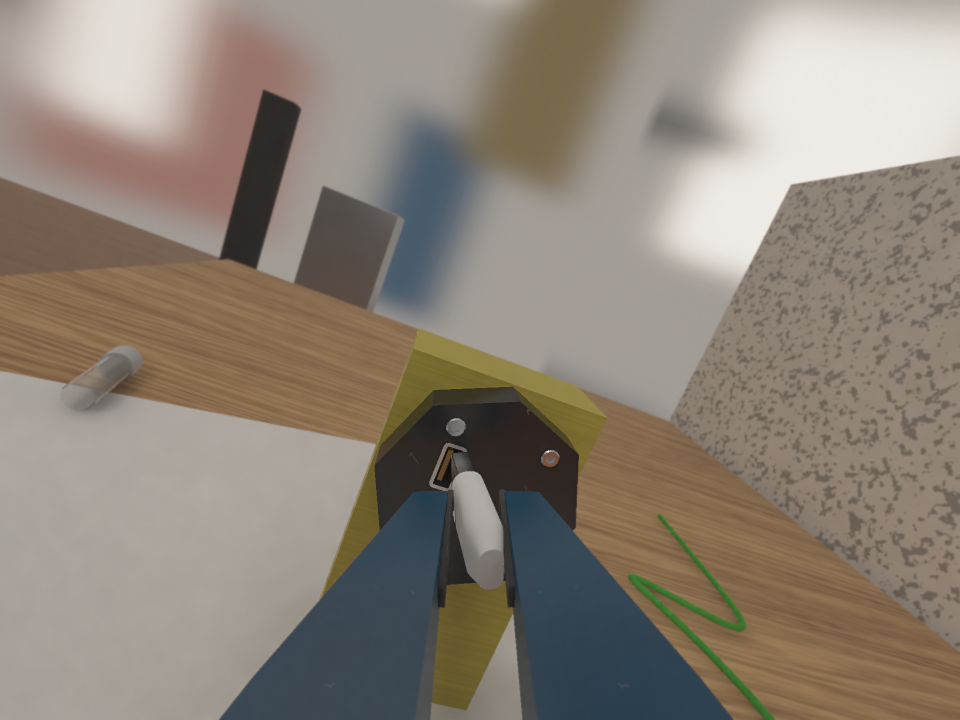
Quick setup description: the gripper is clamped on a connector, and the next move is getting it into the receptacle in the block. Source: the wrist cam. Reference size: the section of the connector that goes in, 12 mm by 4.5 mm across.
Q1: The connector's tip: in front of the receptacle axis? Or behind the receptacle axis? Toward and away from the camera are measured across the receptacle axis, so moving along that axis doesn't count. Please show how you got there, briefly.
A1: Tip at (459, 472), receptacle at (448, 467)
Gap along the axis ≈ 5.0 mm
Pushed straight in, it lands at (458, 463)
Its miss has a component of 3.0 px toward the viewer
Scale that way ≈ 3.25 px/mm
Offset = 3.0 / 3.25 = 0.9 mm
=> in front
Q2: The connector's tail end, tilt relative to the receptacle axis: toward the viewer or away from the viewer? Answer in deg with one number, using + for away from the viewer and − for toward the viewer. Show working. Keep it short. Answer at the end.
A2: Tip at (459, 472)
30 mm back along its center line: (482, 543)
If it were straight, that would be at (465, 545)
The difference has a component of 0.6 px toward the viewer
At about 4.22 px/mm, that's 0.6 / 4.22 = 0.1 mm
Its tail end leans asin(0.1 / 30) = 0° that way
=> 0
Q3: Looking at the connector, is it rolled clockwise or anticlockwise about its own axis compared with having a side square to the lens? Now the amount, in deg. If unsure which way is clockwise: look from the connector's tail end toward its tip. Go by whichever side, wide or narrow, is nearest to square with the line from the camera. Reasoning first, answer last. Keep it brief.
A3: Across its tip, its midline runs from (451, 473) to (467, 471)
Square to the camera, that would run from (451, 475) to (467, 469)
So it's rolled about 16° clockwise
=> clockwise, 16°
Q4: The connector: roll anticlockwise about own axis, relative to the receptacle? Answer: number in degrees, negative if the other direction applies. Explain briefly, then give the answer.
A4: Across its tip, its midline runs from (451, 473) to (467, 471)
Matched to the receptacle, that would run from (451, 470) to (467, 474)
So it's rolled about 21° anticlockwise
=> +21
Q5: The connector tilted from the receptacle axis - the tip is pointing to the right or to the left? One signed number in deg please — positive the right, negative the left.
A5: -7
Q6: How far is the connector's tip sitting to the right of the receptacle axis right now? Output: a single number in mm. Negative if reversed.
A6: +3.1
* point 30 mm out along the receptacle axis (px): (450, 535)
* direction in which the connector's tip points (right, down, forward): [-0.19, -0.23, 0.95]
